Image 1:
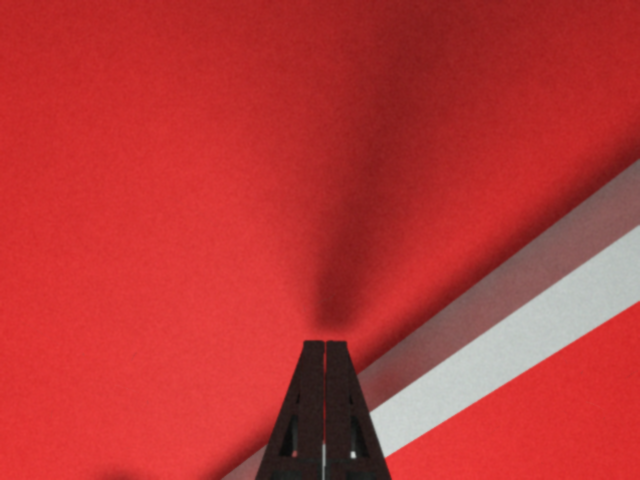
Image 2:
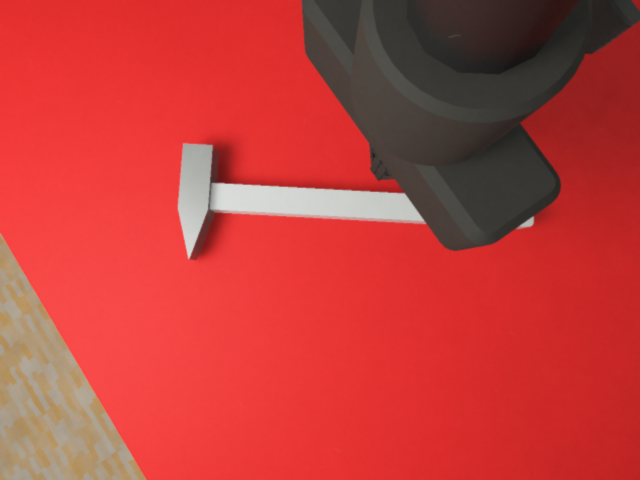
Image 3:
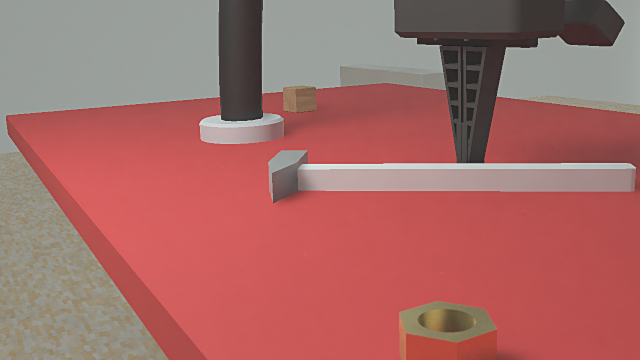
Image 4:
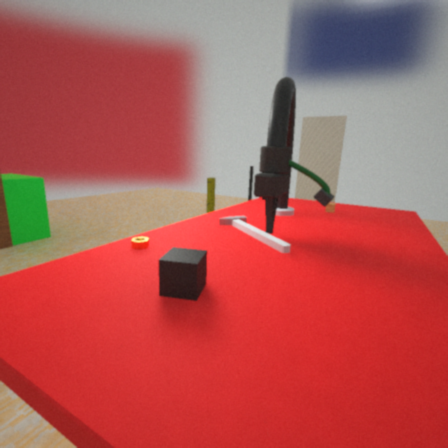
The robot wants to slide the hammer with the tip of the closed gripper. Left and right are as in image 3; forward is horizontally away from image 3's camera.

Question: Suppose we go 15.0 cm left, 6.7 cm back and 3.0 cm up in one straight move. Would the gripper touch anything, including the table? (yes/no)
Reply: yes
